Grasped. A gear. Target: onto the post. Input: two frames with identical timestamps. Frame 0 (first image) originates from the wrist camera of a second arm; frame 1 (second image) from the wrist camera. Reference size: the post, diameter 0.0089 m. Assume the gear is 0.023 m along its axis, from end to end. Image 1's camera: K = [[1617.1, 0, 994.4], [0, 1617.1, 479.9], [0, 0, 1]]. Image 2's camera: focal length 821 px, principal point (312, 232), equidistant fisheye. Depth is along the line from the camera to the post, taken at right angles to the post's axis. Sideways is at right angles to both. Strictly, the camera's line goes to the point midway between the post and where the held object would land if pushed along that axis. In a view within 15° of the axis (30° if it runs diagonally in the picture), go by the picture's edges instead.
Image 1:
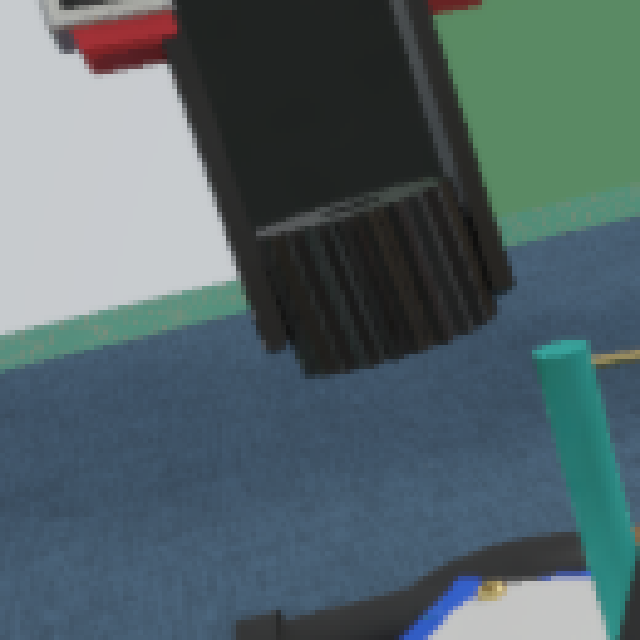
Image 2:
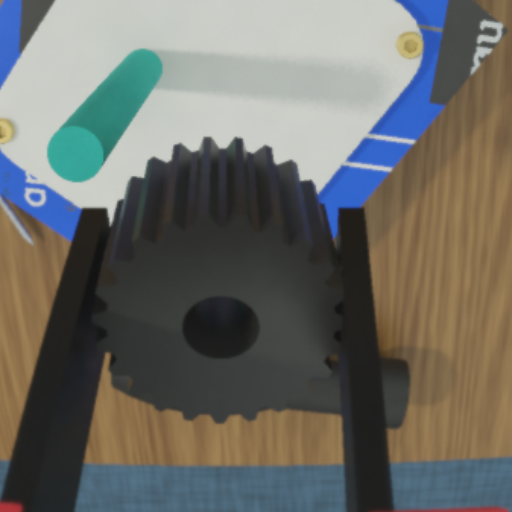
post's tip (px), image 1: (559, 348)
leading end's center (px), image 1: (403, 341)
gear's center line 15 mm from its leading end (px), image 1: (368, 253)
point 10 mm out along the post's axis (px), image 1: (544, 289)
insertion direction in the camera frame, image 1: [0.13, 0.91, 0.39]
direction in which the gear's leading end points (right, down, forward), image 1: [0.25, 0.91, 0.34]
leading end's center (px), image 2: (220, 237)
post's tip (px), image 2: (74, 154)
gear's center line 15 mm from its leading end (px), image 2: (220, 293)
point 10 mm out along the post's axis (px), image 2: (57, 177)
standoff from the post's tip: 4.7 mm
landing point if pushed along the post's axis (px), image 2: (222, 224)
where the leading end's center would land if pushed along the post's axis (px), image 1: (411, 369)
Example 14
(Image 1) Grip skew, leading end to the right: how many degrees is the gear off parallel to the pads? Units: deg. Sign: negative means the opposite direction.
+4.5
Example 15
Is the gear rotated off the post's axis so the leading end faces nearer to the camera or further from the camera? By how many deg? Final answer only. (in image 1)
nearer, 5.0°
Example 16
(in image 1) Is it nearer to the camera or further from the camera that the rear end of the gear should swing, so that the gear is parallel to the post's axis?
nearer
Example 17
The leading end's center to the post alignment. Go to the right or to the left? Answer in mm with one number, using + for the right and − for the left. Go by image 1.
+23.3
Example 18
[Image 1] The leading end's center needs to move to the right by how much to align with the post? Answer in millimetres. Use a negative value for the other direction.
+23.3
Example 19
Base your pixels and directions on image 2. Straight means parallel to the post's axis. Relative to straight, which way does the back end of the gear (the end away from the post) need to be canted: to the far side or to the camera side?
Camera side
